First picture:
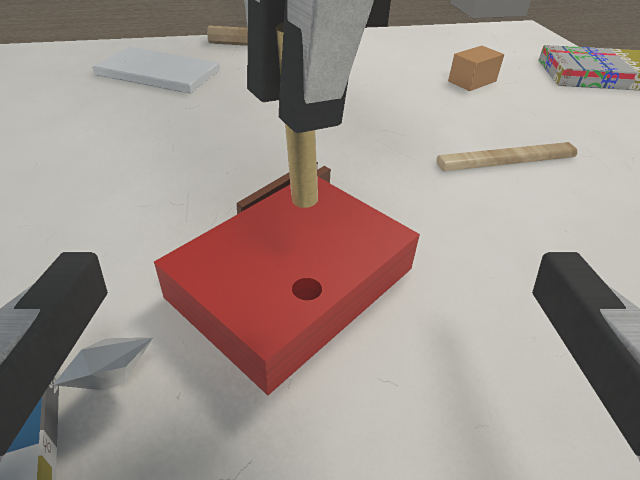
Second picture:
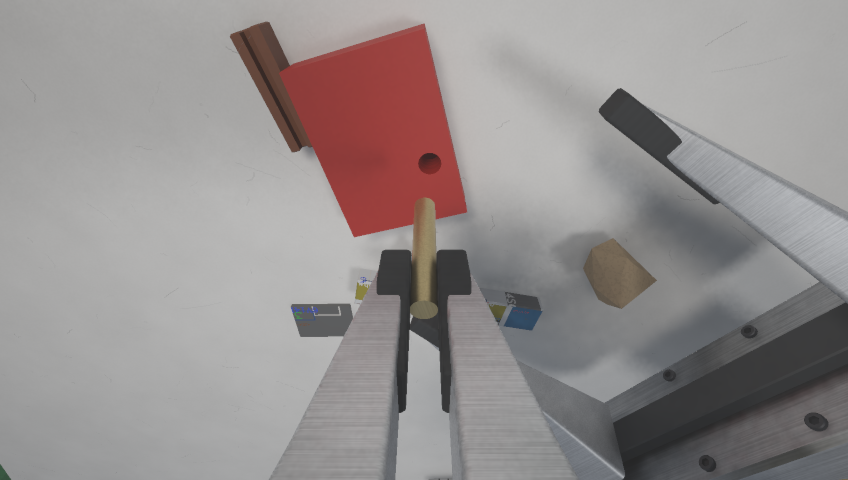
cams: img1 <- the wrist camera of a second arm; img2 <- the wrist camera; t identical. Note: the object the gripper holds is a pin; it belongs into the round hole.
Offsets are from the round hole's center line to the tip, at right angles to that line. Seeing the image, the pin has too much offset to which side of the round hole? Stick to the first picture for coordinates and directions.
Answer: The left

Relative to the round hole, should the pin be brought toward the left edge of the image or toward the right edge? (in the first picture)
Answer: It should be brought toward the right edge.

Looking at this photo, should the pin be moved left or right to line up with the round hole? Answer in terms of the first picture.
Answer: It should be moved right.

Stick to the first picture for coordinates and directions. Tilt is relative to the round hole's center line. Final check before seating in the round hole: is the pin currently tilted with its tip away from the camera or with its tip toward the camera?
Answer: It is tilted with its tip 3° away from the camera.

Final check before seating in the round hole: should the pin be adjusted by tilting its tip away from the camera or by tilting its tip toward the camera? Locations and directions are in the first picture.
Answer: It should be adjusted by tilting its tip 3° toward the camera.

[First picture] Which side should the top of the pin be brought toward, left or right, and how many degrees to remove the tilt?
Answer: Right, 4°

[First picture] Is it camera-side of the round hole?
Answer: No.
